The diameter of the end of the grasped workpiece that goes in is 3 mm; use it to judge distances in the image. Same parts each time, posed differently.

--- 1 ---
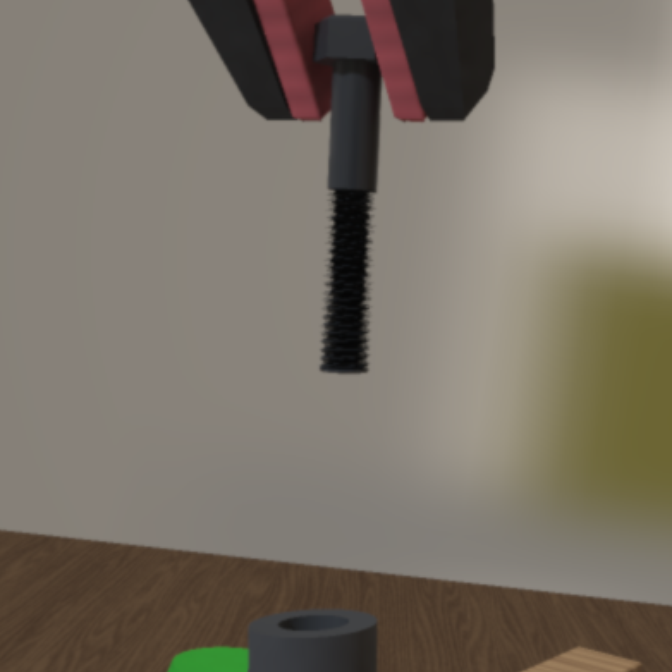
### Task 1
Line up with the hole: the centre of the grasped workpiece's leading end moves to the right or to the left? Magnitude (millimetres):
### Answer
left, 2 mm

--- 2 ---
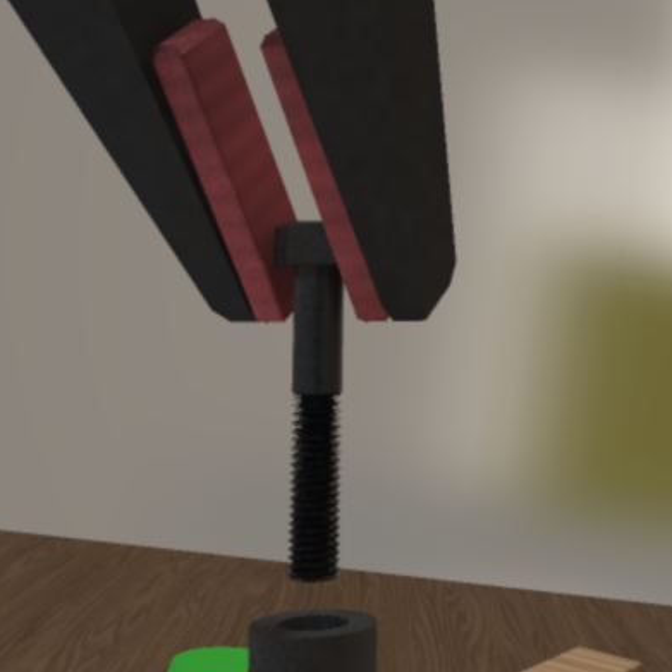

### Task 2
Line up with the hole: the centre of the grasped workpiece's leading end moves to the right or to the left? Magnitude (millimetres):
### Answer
0 mm

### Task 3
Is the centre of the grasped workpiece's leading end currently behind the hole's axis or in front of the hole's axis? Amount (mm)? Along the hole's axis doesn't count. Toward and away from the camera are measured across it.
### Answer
0 mm

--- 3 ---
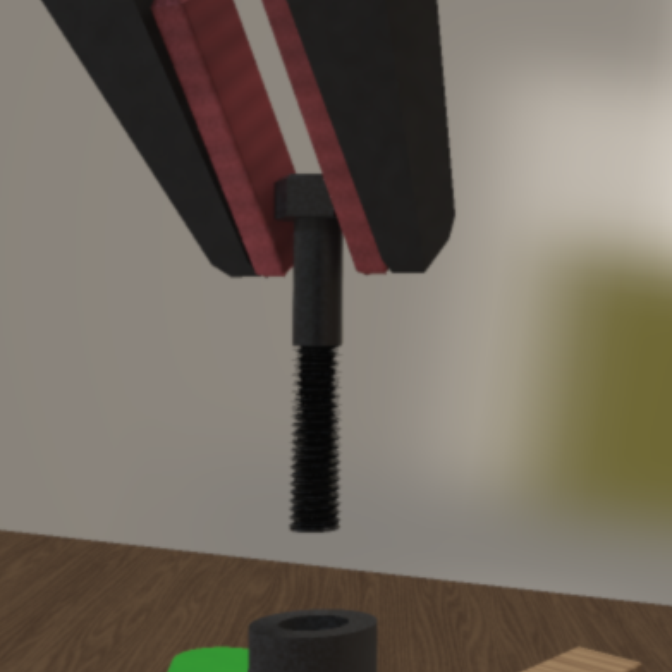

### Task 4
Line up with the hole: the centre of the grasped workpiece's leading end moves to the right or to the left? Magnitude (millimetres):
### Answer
0 mm

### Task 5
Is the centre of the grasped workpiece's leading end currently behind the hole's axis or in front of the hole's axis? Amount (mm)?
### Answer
0 mm

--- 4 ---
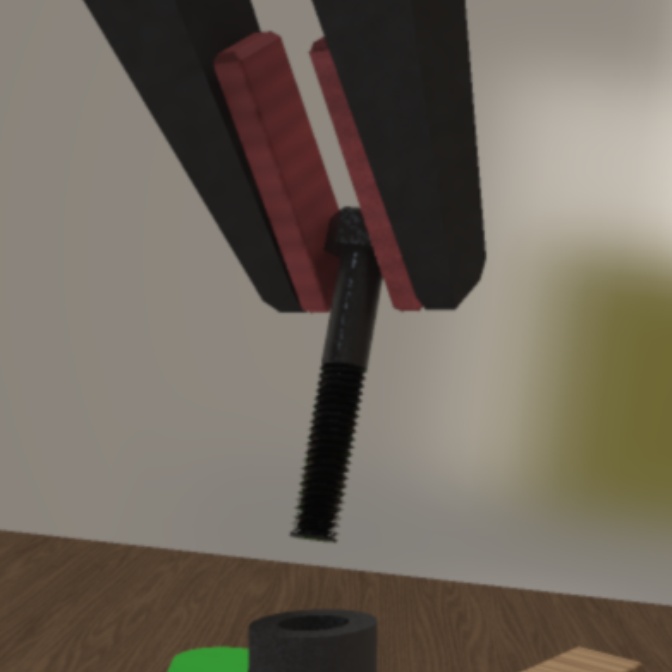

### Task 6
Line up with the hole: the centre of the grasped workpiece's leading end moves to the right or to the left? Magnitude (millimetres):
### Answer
0 mm

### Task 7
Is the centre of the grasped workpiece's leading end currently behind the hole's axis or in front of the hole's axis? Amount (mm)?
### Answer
behind, 3 mm

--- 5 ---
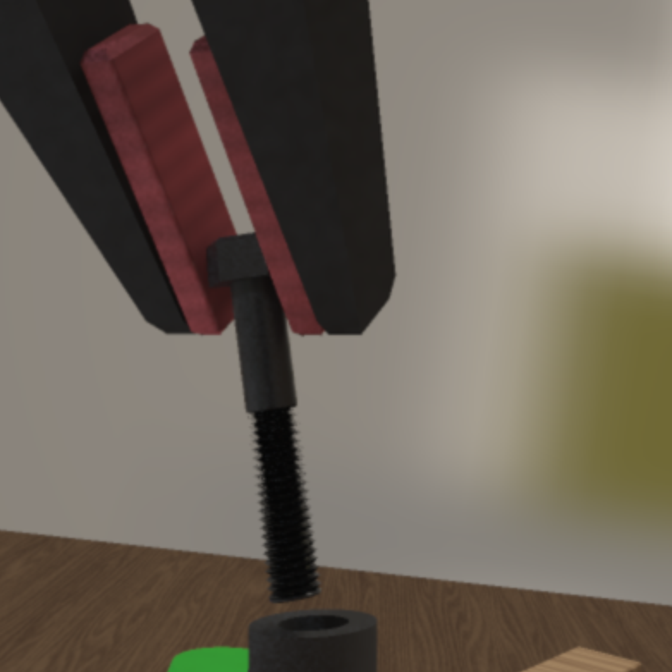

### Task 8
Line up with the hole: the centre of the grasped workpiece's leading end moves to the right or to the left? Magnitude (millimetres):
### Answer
right, 1 mm

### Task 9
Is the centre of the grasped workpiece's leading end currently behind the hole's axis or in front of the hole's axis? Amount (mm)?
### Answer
in front, 2 mm

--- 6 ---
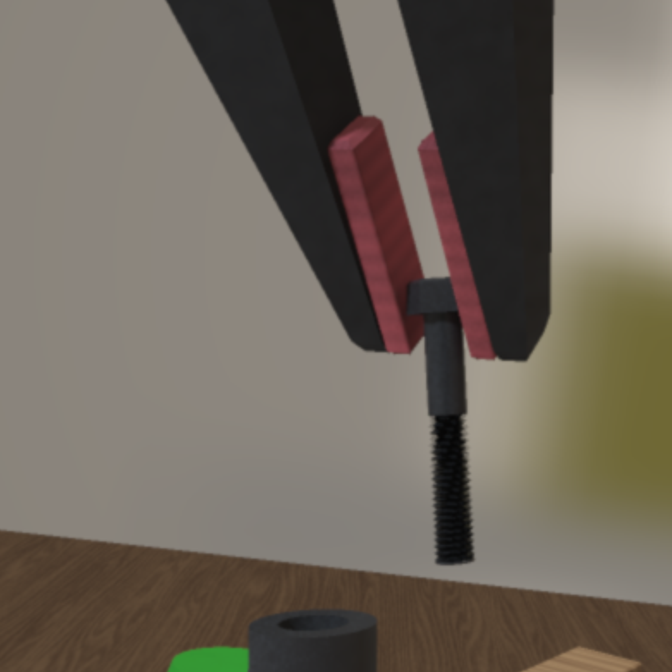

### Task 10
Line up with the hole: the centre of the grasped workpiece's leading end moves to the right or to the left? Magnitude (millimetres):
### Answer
left, 9 mm

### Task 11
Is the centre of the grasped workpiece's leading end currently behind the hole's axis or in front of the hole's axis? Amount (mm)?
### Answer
behind, 17 mm

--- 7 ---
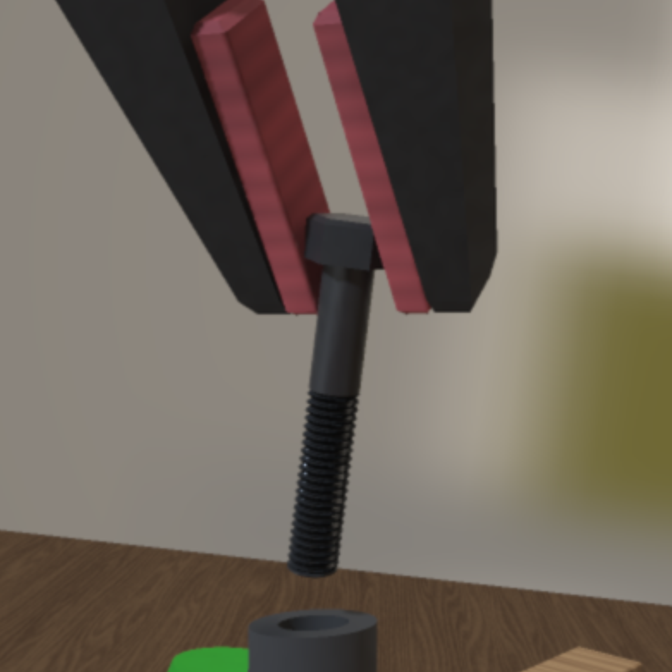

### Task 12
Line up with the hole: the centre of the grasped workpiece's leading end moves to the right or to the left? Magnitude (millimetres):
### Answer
0 mm

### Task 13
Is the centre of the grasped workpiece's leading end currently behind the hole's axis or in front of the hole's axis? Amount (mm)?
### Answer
0 mm

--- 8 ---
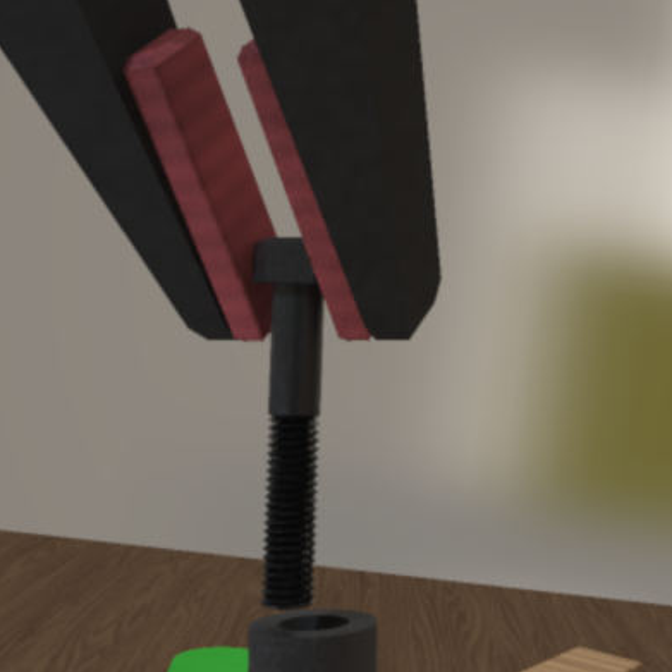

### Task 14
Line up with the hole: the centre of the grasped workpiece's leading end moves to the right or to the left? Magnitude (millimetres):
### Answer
right, 1 mm

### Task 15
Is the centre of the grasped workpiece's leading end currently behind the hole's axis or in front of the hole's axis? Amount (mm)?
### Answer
in front, 2 mm
